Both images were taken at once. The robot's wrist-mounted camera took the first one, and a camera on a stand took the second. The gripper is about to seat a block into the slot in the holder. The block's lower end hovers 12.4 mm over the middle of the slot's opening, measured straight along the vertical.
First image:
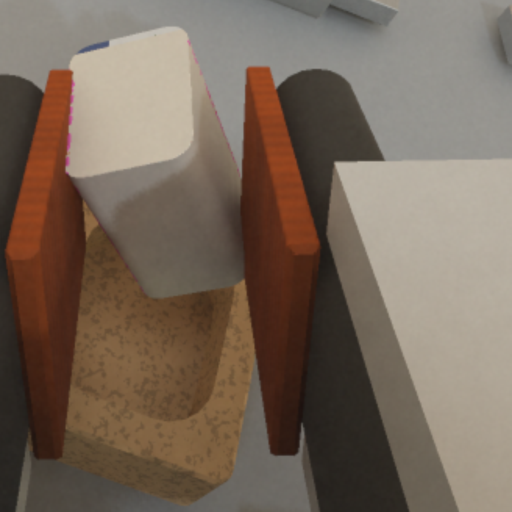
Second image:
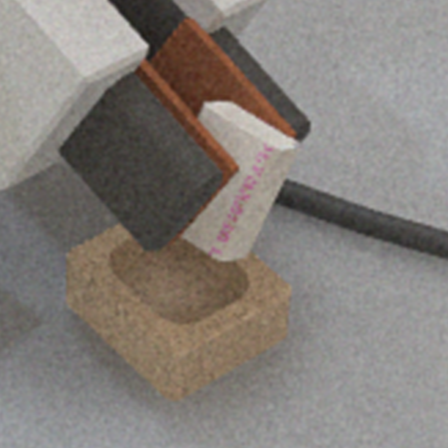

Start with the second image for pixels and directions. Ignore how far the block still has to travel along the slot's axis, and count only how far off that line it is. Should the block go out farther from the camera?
Yes

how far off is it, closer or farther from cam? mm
closer, 4 mm

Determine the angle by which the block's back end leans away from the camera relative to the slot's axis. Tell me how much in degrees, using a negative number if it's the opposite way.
27.1

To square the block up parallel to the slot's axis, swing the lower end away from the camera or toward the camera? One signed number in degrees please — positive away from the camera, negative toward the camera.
27.1

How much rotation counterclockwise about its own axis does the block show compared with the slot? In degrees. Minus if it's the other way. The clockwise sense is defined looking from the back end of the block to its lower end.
15.8

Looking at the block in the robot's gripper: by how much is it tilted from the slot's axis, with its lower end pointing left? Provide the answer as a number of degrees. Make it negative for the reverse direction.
21.6

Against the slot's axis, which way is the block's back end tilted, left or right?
Right
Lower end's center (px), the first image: [191, 227]
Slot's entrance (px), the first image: [148, 311]
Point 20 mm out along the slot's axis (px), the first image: [205, 230]
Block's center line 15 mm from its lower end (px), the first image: [149, 142]
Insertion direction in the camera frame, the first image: [-0.29, 0.55, 0.78]
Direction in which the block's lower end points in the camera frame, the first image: [0.30, 0.61, 0.74]
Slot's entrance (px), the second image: [178, 271]
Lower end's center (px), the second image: [199, 236]
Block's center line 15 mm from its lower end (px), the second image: [236, 158]
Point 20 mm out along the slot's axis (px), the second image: [183, 188]
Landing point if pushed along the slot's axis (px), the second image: [195, 286]
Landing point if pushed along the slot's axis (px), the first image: [158, 276]

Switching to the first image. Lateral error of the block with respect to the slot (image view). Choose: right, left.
Right

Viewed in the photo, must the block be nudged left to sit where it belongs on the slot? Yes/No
Yes
